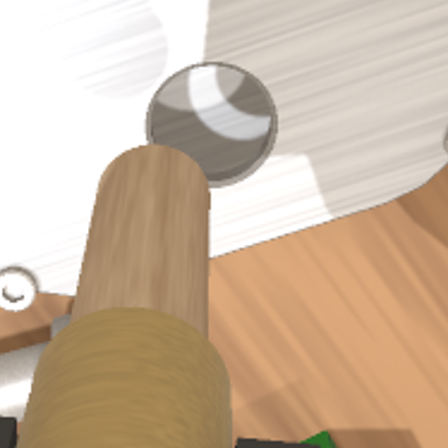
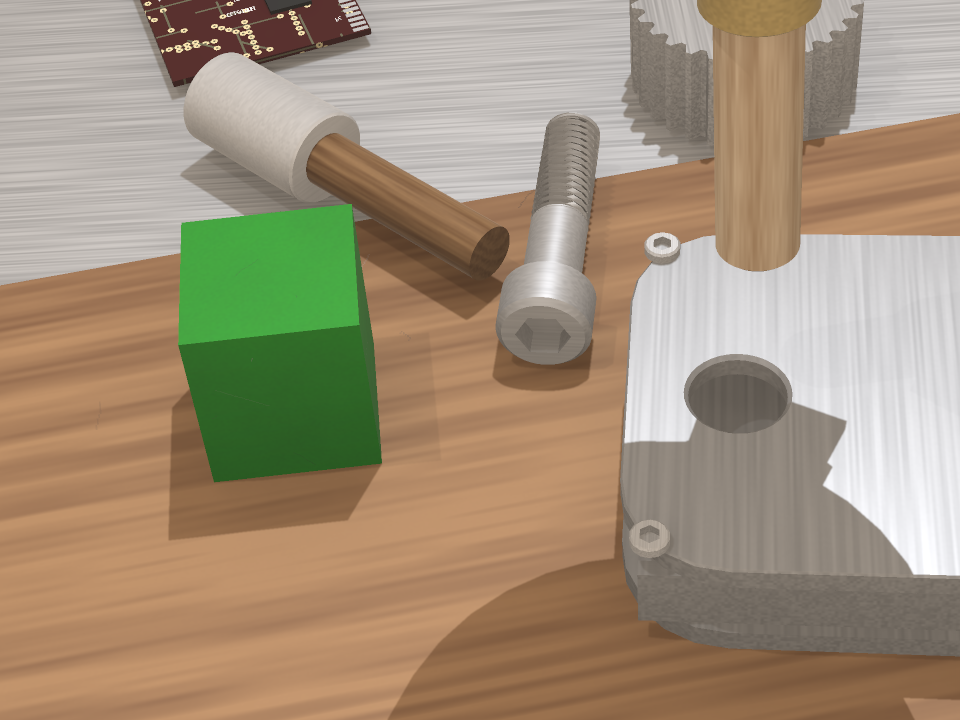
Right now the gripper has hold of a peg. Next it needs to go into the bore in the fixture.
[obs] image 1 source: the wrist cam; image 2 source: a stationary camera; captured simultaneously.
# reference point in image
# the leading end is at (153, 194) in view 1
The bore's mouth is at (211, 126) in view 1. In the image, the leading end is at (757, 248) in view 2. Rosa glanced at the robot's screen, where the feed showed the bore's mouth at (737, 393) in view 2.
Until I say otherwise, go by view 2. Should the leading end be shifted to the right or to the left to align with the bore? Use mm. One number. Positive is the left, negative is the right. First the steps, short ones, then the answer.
Leading end at (757, 248), bore at (737, 393)
Gap along the axis ≈ 28.0 mm
Pushed straight in, it lands at (753, 361)
Its miss has a component of 14.0 px to the right
Scale that way ≈ 5.69 px/mm
Offset = 14.0 / 5.69 = 2.5 mm
=> 2.5
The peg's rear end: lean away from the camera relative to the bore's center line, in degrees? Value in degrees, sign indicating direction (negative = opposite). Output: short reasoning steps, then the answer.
If it were straight, the peg would be seen about 46° from end-on
It's seen about 49° from end-on
Its rear end leans 49 - 46 = 3° further from the camera, so its leading end points nearer to the camera
=> 3
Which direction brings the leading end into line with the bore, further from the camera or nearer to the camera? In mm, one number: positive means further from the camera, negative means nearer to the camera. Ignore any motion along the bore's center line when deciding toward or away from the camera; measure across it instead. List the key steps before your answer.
View 2: leading end at (757, 248), bore at (737, 393)
View 1: leading end at (153, 194), bore at (211, 126)
Let g be the gap along the axis, d the offset away from view 2's camera, and s the offset to the right in view 2
s ≈ 2.5 mm
In view 2 it looks 24.5 mm out along the axis: 0.67 g + 0.74 d = 24.5
In view 1 it looks -8.0 mm across the axis (right is positive): -0.98 d - 0.2 s = -8.0
Solving: g = 28.1 mm, d = 7.7 mm
=> -7.7
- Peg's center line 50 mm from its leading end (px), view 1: (131, 398)
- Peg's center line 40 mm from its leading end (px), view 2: (758, 52)
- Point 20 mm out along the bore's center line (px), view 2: (740, 313)
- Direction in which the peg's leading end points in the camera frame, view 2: [0.09, 0.72, 0.69]
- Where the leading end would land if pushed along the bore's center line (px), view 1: (155, 126)
